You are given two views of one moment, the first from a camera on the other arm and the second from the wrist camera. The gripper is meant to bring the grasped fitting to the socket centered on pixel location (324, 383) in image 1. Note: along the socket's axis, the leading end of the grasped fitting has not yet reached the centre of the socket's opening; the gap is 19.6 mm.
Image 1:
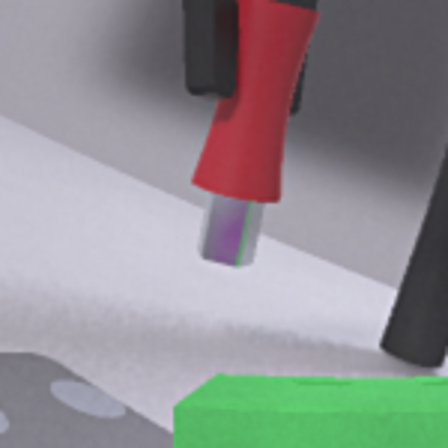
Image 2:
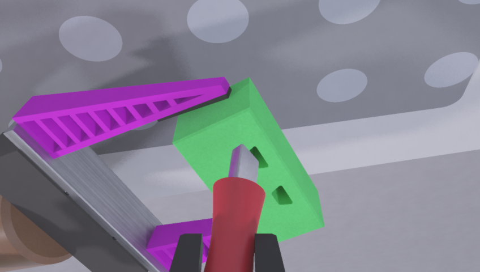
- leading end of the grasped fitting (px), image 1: [222, 260]
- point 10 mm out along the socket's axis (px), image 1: [324, 321]
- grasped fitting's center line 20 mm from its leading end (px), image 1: [245, 144]
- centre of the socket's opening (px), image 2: [255, 159]
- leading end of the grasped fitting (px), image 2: [244, 154]
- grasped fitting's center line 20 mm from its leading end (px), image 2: [235, 218]
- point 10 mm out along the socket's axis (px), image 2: [256, 178]
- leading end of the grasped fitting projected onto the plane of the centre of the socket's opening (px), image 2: [244, 116]
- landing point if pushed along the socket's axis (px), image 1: [221, 375]
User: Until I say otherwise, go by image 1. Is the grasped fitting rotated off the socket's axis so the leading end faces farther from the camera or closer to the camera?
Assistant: farther
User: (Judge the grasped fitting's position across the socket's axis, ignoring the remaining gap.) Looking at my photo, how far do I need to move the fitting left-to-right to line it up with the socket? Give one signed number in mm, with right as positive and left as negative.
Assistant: +16.6 mm
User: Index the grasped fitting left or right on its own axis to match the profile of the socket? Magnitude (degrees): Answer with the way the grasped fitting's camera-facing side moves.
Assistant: 0.1 degrees right
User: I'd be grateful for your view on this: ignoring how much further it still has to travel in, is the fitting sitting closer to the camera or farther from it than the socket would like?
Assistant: farther
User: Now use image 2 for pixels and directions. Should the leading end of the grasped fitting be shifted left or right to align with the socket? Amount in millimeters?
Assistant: 3.7 mm right
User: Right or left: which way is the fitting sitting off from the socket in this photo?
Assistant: left
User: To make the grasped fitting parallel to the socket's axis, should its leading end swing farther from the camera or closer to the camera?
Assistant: farther
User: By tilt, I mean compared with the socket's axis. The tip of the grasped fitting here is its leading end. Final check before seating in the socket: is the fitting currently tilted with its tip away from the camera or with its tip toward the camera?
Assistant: It is tilted with its tip 17.1° toward the camera.
